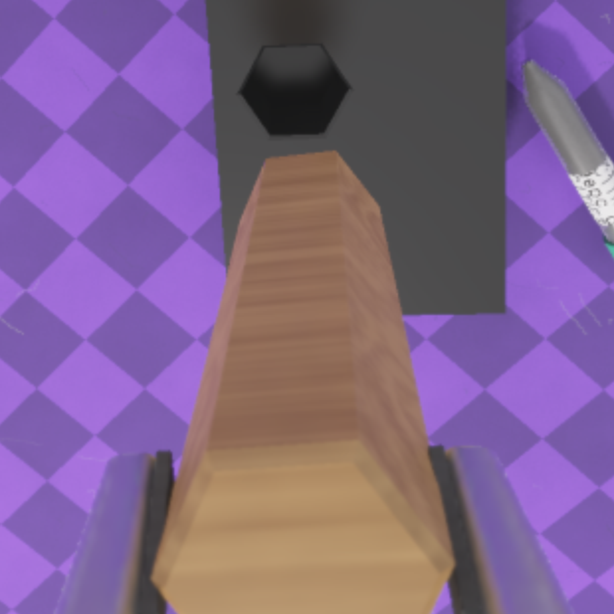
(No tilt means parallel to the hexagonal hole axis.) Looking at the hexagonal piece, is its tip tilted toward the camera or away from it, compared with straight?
away
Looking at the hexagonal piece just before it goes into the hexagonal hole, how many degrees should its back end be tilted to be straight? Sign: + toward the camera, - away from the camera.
-10°
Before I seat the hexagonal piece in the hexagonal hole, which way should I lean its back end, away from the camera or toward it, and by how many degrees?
Away from the camera, by 10 degrees.
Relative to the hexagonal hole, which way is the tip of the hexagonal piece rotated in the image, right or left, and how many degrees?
Right, 2 degrees
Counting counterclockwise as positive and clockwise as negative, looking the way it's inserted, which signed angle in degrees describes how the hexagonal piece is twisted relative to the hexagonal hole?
5°
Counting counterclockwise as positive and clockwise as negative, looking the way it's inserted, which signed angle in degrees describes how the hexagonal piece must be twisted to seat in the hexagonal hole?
-5°
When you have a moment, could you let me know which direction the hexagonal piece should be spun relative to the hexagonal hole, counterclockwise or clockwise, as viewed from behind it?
Clockwise
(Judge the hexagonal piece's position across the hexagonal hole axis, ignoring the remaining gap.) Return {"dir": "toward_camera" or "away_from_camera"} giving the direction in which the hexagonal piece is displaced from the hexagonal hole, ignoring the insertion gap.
{"dir": "away_from_camera"}
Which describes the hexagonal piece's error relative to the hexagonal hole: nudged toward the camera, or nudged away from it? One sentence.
It's nudged away from the camera.
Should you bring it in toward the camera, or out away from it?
In toward the camera
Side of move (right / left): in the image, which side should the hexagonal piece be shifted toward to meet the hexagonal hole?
Left
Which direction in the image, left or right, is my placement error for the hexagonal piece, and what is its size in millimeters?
Right, 1.7 mm
